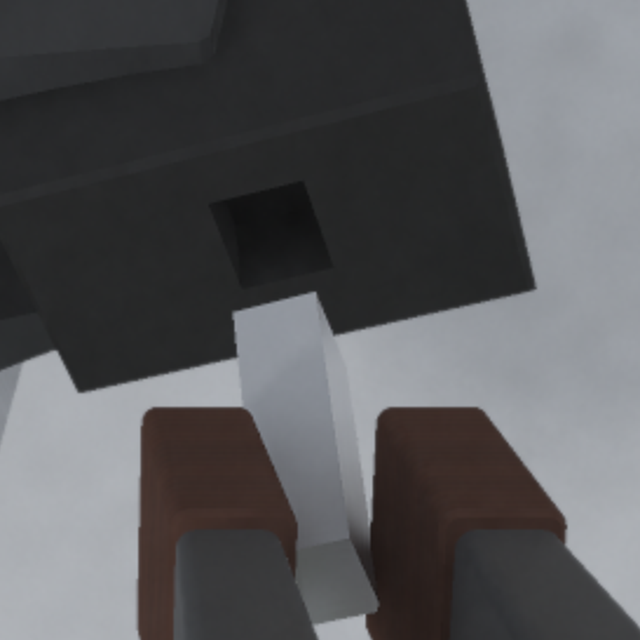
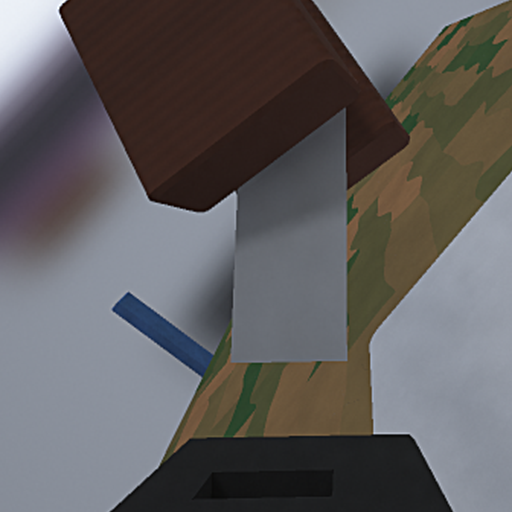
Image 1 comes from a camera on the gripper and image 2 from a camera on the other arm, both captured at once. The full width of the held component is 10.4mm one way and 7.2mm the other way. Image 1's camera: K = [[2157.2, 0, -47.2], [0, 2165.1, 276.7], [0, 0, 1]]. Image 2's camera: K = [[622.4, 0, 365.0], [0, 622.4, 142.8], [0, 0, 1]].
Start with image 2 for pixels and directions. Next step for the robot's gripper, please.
Shift the held component 1.9 mm left. Then push it straight in.
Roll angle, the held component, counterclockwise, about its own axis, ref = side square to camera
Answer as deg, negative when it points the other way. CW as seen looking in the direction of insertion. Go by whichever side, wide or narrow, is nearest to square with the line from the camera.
-3
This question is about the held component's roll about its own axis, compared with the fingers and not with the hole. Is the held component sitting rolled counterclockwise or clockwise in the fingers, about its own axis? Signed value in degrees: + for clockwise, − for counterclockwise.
-22
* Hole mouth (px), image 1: (271, 236)
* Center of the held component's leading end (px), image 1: (290, 340)
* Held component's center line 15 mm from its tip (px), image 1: (308, 479)
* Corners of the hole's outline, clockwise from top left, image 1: (207, 203), (303, 180), (334, 267), (242, 289)
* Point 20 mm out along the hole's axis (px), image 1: (294, 411)
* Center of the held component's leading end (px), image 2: (291, 358)
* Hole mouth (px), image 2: (268, 483)
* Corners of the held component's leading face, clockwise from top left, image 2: (230, 363), (240, 356), (344, 354), (347, 360)
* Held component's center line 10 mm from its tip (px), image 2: (292, 251)
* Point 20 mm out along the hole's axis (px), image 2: (274, 258)
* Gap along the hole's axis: 10.7 mm
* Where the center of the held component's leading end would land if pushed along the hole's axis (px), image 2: (288, 482)
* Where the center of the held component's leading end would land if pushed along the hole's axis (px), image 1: (278, 249)
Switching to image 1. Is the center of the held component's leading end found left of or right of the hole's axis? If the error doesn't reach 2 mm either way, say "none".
none
